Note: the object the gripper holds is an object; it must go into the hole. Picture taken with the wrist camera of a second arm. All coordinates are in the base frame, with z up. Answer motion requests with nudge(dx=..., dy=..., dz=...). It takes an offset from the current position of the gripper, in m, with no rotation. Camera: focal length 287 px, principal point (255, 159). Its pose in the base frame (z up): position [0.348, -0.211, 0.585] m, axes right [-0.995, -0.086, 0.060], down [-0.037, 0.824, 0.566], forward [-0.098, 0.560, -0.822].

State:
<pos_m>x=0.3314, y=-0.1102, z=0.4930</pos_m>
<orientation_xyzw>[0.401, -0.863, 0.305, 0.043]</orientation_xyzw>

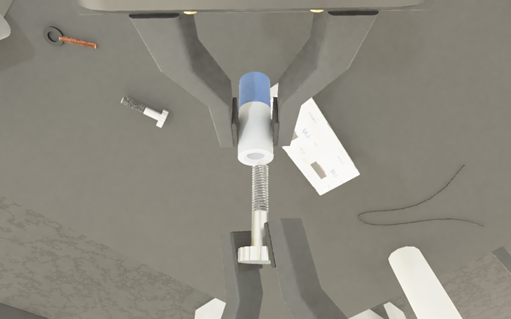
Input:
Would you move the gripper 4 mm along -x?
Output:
nudge(dx=-0.0040, dy=0.0000, dz=0.0000)
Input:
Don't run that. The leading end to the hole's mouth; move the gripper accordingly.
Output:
nudge(dx=0.0024, dy=-0.0029, dz=-0.0030)
